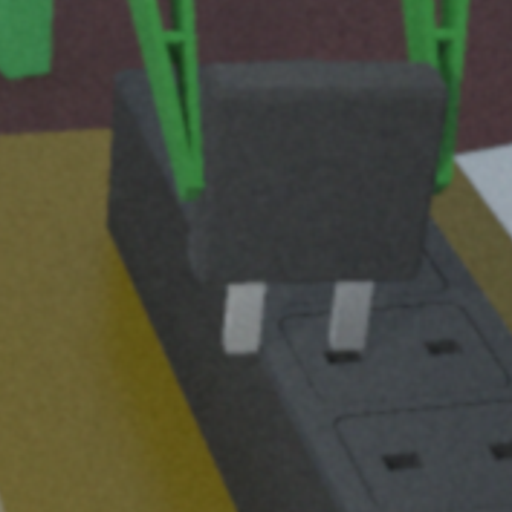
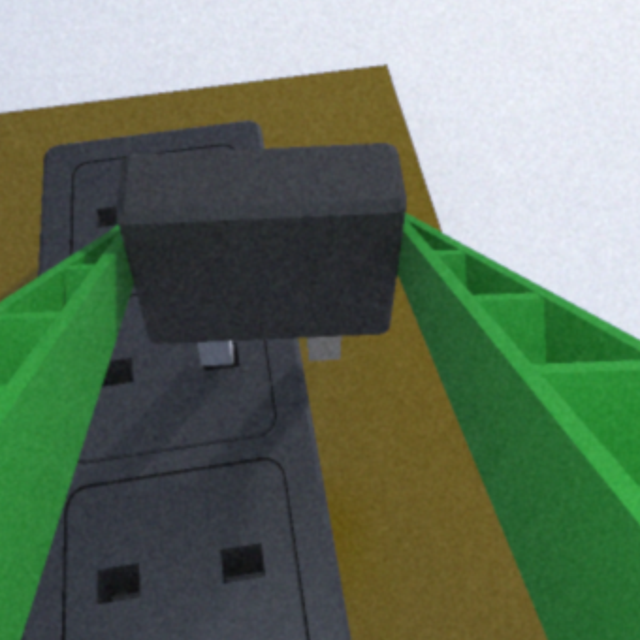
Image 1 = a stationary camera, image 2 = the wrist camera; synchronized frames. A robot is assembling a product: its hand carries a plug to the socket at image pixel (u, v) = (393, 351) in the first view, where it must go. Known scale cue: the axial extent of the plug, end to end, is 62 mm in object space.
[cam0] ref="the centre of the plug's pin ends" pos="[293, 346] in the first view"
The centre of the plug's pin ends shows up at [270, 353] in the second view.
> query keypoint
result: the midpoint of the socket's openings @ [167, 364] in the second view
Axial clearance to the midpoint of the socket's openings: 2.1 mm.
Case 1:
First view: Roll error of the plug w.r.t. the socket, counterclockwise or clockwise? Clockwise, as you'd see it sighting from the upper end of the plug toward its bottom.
clockwise

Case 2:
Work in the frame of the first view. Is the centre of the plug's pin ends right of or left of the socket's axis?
left

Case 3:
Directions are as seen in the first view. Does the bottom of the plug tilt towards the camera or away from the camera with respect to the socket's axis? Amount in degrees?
1 degree away

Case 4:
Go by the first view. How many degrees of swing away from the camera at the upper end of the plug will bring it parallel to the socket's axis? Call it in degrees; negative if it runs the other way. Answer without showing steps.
1

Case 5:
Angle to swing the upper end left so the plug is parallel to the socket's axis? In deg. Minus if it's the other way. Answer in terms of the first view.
0

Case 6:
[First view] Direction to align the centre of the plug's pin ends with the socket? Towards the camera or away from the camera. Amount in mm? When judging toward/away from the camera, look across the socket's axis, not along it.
6.3 mm away

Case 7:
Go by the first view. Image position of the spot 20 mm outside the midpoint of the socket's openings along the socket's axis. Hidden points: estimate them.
[405, 268]

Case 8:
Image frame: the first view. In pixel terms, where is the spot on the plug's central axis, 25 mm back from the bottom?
[306, 242]

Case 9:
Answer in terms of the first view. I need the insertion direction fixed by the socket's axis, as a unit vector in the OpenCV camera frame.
[-0.07, 0.82, 0.57]

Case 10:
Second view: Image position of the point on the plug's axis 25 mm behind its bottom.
[266, 293]

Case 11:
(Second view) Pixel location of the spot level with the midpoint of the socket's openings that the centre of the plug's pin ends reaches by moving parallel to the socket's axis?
[270, 358]

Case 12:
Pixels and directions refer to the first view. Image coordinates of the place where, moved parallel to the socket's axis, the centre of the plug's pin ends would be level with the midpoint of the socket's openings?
[292, 355]
